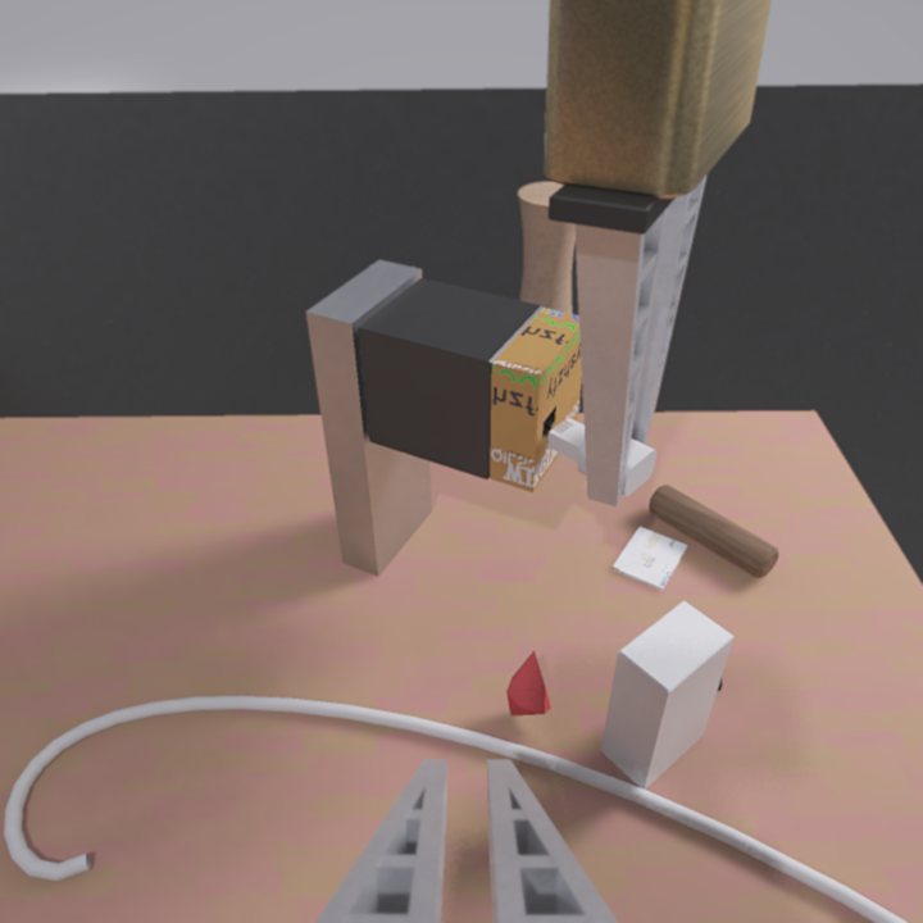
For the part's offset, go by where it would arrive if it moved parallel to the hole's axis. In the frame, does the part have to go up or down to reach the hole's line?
It has to go up in the frame.

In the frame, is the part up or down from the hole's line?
It's down from the line in the frame.

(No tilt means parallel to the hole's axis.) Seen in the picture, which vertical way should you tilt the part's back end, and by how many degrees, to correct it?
Up, 9°

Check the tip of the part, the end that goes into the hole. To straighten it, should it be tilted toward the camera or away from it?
Toward the camera

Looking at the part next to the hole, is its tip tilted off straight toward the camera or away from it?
Its tip is tilted off away from the camera.

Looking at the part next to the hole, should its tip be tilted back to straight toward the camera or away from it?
Its tip should be tilted back toward the camera.
